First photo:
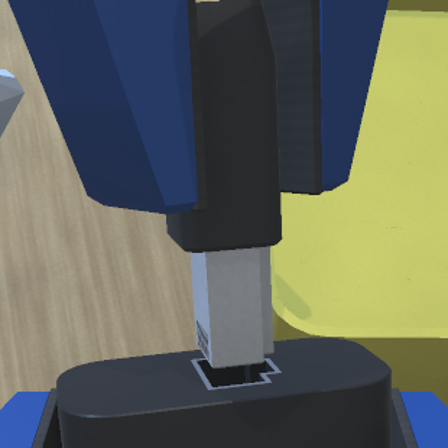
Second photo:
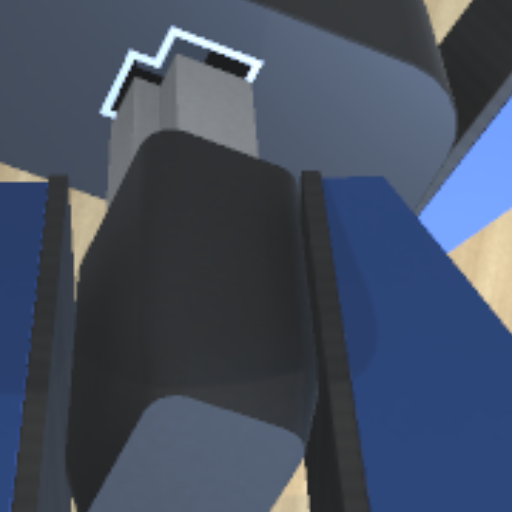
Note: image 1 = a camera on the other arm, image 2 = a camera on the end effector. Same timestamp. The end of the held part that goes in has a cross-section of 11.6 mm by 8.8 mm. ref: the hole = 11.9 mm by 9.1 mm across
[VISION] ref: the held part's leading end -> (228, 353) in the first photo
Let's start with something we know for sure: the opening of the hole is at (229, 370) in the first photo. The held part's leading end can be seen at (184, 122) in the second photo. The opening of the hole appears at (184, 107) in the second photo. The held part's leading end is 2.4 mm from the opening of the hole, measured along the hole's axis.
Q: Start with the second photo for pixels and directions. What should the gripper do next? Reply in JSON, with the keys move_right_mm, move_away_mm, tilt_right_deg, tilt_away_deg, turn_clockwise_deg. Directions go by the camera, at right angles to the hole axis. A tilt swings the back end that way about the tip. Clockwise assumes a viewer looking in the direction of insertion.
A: {"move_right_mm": 0.0, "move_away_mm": 0.0, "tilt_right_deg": 0, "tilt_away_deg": 0, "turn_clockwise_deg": 0}
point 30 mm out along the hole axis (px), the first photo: (216, 136)
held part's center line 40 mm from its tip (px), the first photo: (210, 27)
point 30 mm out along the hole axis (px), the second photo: (188, 337)
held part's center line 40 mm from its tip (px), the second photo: (191, 466)
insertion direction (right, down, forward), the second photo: [-0.02, -0.52, 0.85]
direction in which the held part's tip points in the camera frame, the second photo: [-0.02, -0.52, 0.85]
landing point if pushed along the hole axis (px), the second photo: (184, 107)
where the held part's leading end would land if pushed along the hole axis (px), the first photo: (229, 370)
